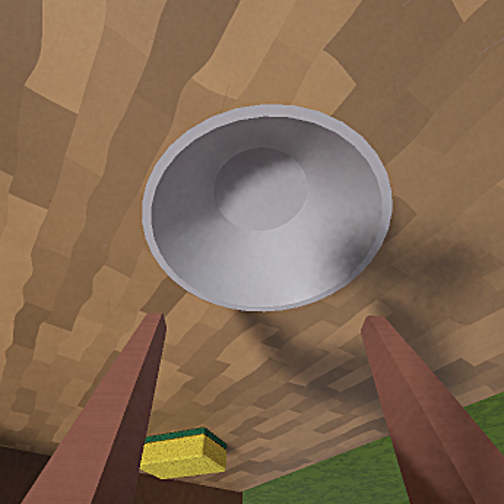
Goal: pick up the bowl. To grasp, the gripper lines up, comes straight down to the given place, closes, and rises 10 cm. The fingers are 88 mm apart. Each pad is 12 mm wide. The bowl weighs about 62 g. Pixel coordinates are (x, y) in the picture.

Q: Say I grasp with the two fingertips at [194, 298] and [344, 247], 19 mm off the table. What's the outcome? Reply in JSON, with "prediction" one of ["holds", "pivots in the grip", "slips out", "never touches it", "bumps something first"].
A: {"prediction": "bumps something first"}
